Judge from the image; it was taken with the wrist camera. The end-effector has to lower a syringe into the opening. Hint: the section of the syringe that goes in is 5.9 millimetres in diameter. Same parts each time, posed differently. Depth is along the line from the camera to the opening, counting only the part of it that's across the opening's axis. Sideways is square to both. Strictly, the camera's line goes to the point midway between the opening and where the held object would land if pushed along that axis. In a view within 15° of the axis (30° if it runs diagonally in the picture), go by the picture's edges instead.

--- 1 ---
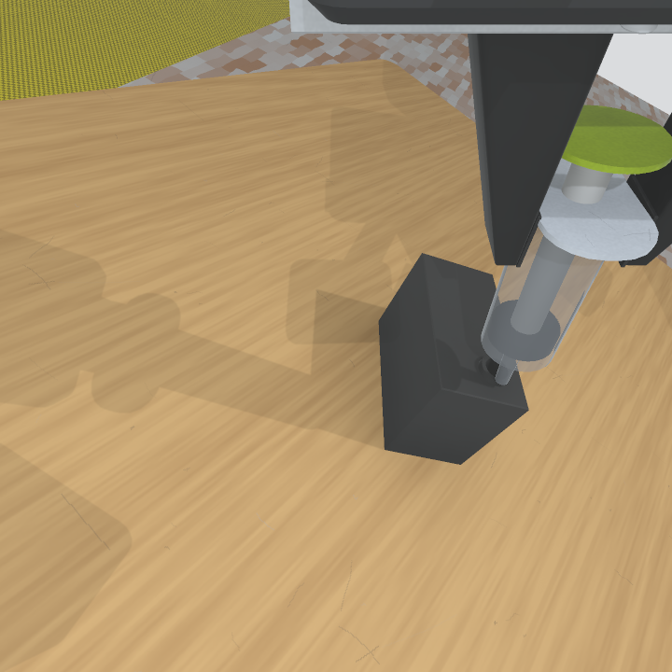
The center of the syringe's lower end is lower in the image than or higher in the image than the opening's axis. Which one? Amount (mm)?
4.0 mm lower

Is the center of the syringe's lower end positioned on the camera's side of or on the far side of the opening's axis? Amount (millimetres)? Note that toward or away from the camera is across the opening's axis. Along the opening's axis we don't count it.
4.1 mm to the camera's side
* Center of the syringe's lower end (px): (501, 379)
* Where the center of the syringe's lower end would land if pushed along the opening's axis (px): (500, 381)

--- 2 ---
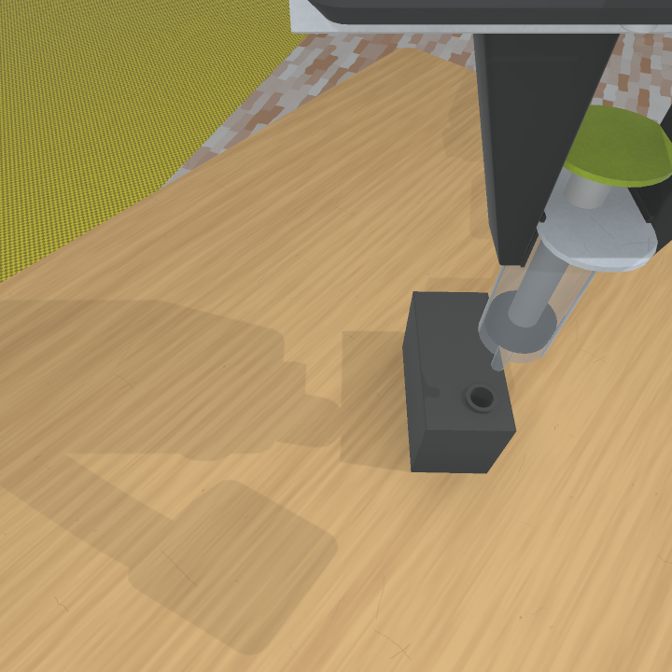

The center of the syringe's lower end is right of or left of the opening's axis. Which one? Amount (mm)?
0.0 mm

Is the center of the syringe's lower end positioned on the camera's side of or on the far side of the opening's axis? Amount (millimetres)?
0.1 mm to the camera's side
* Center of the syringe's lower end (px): (497, 365)
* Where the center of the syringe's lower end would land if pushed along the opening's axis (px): (481, 397)

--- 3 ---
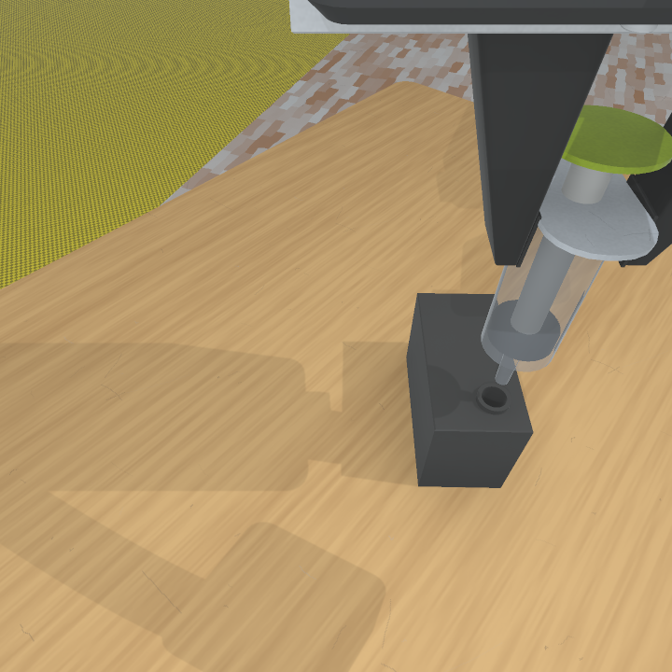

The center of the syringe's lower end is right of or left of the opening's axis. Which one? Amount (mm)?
0.0 mm

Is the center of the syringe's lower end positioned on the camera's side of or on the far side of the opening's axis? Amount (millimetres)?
0.0 mm
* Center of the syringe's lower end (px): (501, 379)
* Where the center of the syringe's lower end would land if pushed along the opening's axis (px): (494, 396)

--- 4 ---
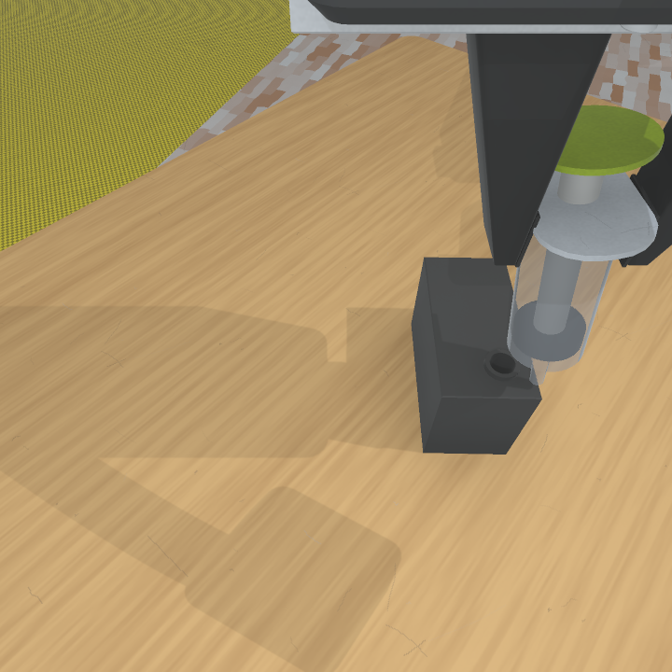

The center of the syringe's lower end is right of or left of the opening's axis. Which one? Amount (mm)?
13.0 mm right

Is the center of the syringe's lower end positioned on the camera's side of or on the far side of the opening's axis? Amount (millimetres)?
0.9 mm to the camera's side
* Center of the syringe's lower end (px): (536, 379)
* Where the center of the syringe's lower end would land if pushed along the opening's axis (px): (535, 381)

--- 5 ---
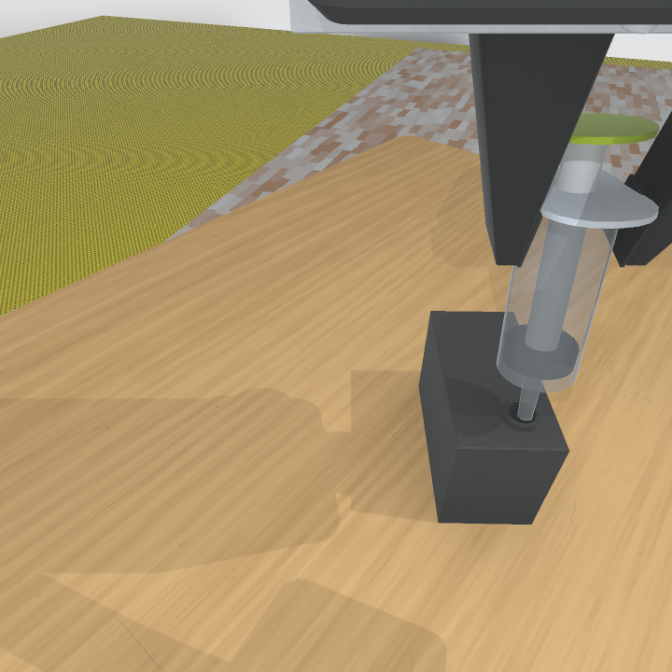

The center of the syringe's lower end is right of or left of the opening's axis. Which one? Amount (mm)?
1.1 mm right

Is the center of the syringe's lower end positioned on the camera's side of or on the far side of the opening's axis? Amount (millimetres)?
1.8 mm to the camera's side
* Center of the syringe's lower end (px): (524, 416)
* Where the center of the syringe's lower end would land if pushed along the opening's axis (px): (524, 417)
